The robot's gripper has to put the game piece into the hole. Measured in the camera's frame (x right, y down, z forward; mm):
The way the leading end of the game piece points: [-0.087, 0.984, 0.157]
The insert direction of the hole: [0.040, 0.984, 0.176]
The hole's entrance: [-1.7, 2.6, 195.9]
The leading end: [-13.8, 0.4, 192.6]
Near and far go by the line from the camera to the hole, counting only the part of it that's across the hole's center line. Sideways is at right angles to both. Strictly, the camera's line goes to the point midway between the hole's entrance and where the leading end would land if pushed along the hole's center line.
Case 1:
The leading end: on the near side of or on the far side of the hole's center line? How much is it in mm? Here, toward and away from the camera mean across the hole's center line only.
2 mm to the near side
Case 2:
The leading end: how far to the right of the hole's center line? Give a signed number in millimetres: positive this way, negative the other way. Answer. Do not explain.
-12
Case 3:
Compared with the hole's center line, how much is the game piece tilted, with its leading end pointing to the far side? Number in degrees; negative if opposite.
-1
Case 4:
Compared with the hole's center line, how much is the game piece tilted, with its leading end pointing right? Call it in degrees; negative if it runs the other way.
-7
